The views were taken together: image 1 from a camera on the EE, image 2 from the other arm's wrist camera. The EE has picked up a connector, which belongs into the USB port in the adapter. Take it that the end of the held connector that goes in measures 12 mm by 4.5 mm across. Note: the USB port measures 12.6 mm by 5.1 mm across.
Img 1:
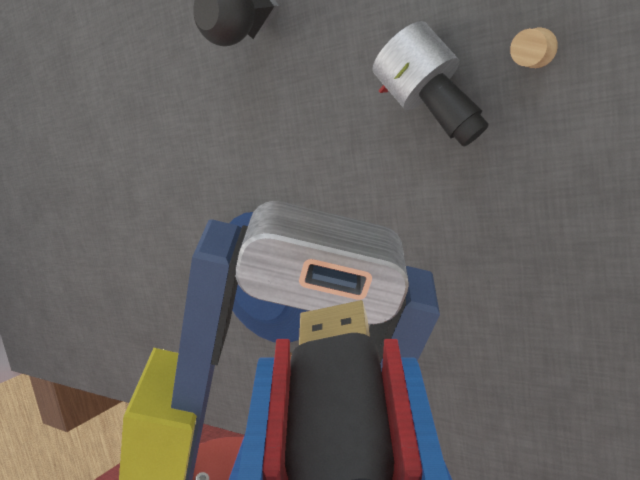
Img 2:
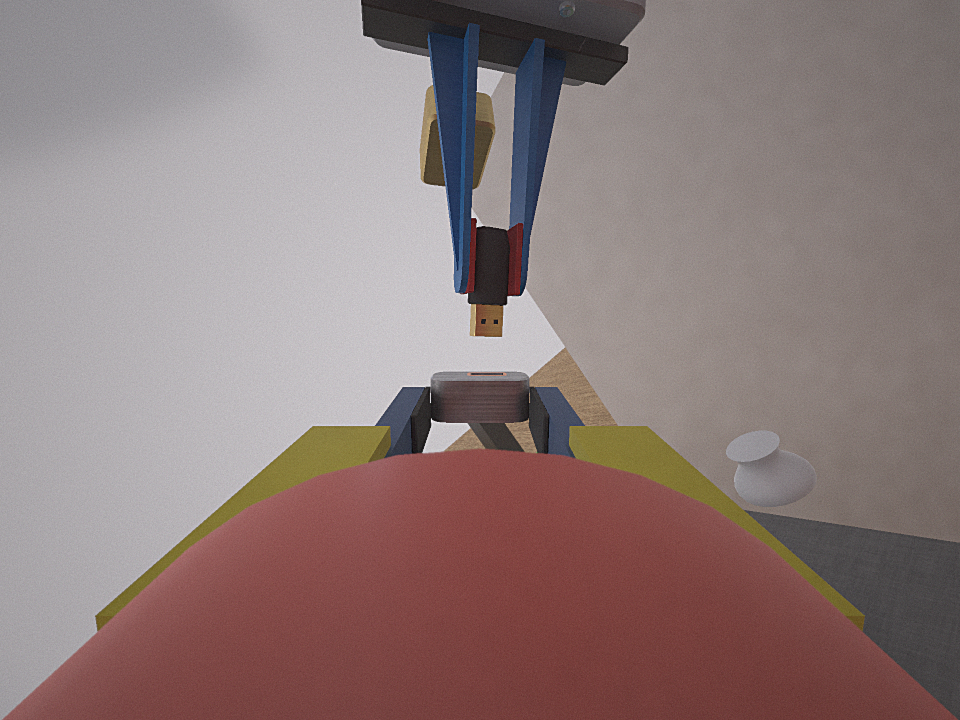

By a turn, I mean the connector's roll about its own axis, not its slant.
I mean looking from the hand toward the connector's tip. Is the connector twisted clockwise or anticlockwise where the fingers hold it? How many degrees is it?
anticlockwise, 15 degrees
